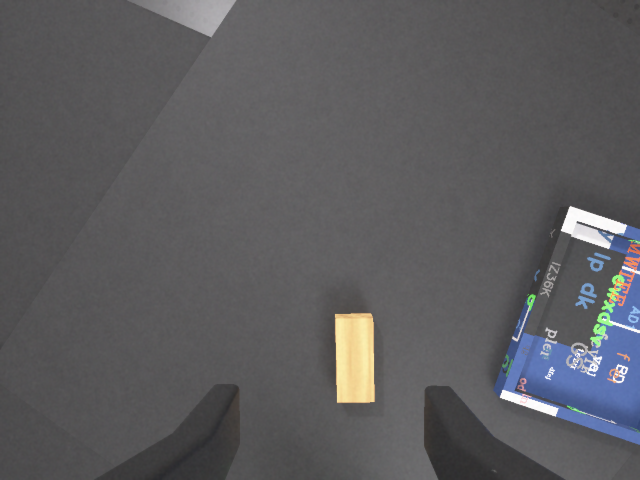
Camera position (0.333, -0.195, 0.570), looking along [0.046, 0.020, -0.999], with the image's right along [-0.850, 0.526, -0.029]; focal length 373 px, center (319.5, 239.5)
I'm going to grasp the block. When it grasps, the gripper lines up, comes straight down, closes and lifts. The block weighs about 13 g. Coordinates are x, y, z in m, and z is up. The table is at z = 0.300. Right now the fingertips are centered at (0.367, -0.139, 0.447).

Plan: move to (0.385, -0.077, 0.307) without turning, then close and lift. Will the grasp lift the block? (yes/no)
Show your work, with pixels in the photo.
Open fingertips: (312, 401) and (398, 402)
Their height above the table: 0.007 m
Way in: clear.
The fingers overlap it by 0.007 m from their tips.
Width at the pads: 0.025 m
Once gripped, the pads press on it head-on.
Weight: about 13 g
Center of mass: (354, 357), 0.027 m horizontally from the middle of where it's gripped
The pads can hold that.
Answer: yes
